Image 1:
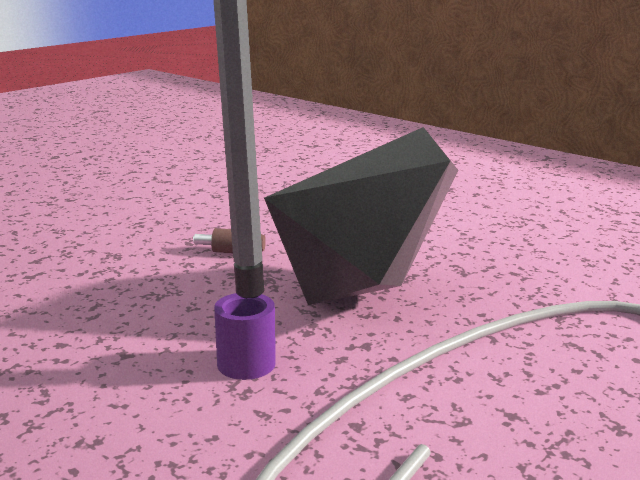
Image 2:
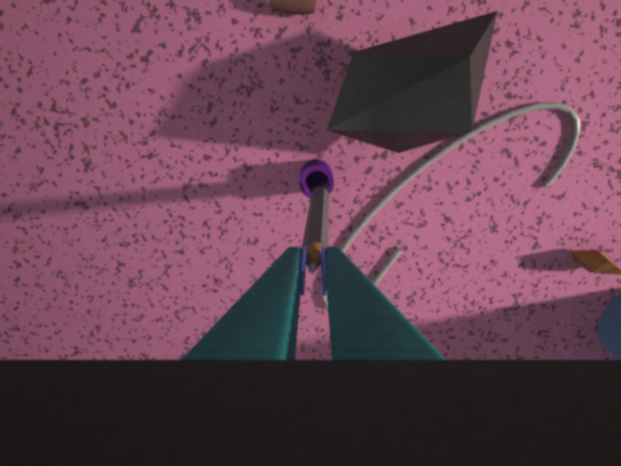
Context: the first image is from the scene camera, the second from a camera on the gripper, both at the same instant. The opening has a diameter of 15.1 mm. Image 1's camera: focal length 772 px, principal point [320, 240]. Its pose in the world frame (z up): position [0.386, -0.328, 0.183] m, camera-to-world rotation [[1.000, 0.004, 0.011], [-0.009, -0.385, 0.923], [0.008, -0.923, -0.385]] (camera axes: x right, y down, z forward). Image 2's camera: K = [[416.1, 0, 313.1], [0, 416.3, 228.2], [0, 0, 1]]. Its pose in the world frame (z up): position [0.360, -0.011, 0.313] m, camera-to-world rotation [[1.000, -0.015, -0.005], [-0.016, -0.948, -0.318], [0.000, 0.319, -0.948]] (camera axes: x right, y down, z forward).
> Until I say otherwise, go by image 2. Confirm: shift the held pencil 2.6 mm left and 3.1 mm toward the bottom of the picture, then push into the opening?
Not yet. That move goes the wrong way. Tilt the held pencil's back end 2° right, pivoting on its leading end. Move the held pencil 2.6 mm left and 3.1 mm toward the top of the picture. Then guide it straight in.
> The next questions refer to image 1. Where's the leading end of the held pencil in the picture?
[250, 293]
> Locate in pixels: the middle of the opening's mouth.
[244, 305]
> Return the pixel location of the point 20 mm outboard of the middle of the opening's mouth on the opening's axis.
[242, 257]
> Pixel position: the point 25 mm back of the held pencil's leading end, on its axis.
[245, 230]
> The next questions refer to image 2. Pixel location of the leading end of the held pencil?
[320, 189]
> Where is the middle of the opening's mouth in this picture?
[316, 182]
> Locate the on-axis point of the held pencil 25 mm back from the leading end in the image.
[319, 199]
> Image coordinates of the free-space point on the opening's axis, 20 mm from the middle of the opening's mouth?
[316, 189]
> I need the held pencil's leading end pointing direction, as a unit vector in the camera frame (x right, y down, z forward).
[0.04, -0.30, 0.95]
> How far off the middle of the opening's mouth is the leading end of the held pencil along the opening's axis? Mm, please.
6.7 mm
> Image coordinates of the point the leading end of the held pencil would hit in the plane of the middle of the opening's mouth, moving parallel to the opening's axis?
[320, 187]
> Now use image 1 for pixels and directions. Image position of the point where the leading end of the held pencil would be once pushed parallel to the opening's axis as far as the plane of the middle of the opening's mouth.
[250, 309]
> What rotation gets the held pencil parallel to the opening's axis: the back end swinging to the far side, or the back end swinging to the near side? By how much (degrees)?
1° to the near side
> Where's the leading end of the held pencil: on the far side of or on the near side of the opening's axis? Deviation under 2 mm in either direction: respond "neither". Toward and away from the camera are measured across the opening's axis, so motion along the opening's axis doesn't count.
Near side
